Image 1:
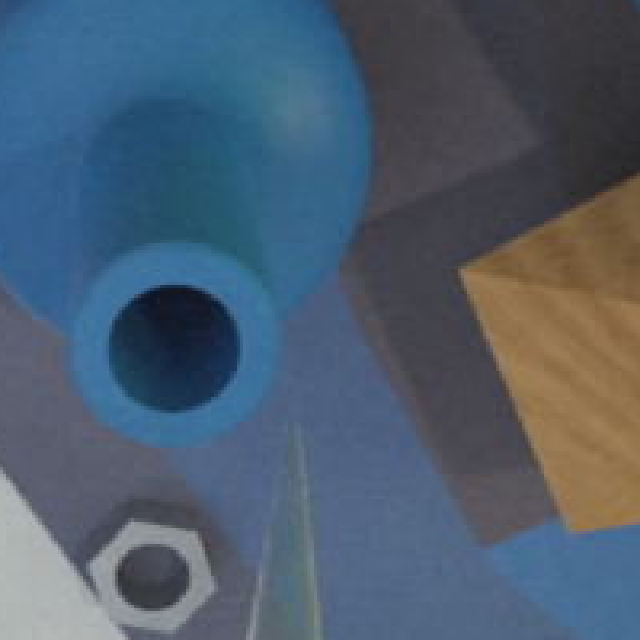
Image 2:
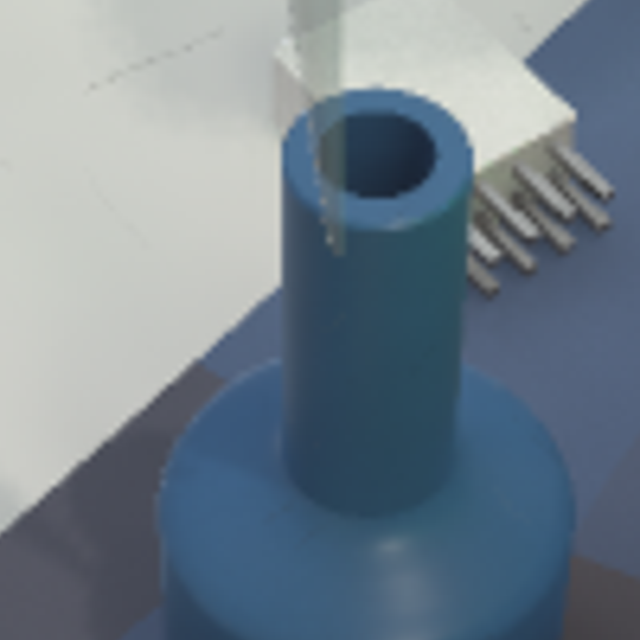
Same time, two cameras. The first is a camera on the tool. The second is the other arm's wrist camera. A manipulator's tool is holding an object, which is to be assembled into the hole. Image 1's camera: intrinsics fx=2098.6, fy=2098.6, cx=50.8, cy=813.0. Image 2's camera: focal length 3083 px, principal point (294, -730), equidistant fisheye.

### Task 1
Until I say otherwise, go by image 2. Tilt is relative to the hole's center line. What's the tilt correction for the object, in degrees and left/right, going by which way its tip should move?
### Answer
4° left
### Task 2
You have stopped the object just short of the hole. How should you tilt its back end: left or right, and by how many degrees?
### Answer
Right, 4°
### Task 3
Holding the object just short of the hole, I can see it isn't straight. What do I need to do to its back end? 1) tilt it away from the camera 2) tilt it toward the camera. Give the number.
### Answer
2
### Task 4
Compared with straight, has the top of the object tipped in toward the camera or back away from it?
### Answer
It has tipped 4 degrees back away from the camera.
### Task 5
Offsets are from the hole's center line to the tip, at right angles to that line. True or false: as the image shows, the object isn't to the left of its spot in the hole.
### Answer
False
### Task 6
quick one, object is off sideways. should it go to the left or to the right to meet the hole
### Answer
to the right
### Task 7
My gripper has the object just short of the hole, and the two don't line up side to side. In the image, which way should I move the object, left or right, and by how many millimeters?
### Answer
Right, 3.0 mm
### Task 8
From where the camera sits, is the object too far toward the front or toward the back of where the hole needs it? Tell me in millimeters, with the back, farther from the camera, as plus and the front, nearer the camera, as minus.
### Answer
-10.2 mm
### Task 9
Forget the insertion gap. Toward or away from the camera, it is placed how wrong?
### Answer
Too much toward the camera
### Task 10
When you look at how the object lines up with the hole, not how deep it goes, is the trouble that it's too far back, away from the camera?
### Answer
No
